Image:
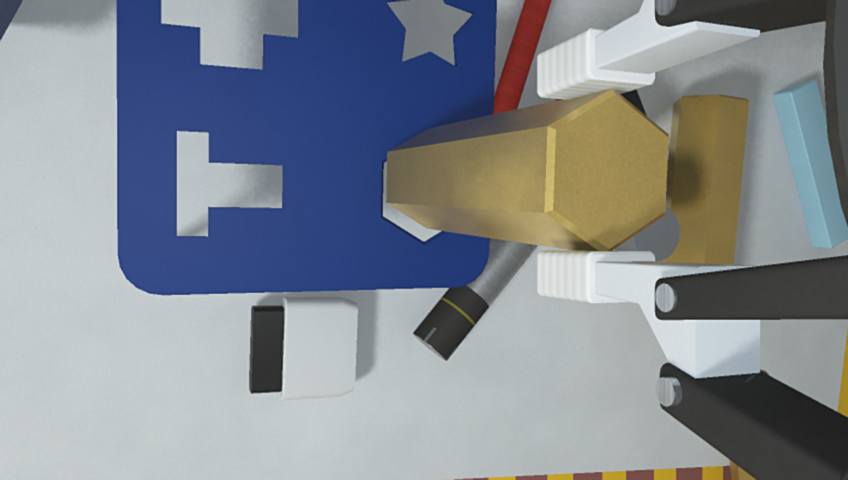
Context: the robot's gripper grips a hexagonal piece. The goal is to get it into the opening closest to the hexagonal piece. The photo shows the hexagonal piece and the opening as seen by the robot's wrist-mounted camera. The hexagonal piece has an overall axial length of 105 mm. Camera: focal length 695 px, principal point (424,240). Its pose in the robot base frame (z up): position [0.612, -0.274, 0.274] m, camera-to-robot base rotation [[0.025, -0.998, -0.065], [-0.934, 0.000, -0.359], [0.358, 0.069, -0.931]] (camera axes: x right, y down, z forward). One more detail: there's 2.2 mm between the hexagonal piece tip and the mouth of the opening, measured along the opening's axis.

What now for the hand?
Shift the hexagonal piece 4.1 mm down in the image and 0.9 mm away from the camera. Then guide it straight in.
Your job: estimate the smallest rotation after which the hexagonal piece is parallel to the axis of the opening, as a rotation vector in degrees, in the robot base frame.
[0, 0, 0]
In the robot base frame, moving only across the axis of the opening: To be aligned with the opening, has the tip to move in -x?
Yes
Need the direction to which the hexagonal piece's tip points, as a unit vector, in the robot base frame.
[0.00, 0.00, -1.00]
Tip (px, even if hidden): (426,178)
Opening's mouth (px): (426,190)
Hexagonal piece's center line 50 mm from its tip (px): (491,176)
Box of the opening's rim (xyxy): [383, 141, 468, 239]
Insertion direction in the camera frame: [-0.36, -0.07, 0.93]
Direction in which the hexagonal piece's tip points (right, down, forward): [-0.36, -0.07, 0.93]
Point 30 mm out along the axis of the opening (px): (461,190)
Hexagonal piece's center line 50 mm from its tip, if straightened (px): (491,176)
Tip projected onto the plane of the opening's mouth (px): (424,178)
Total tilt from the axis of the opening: 0 deg
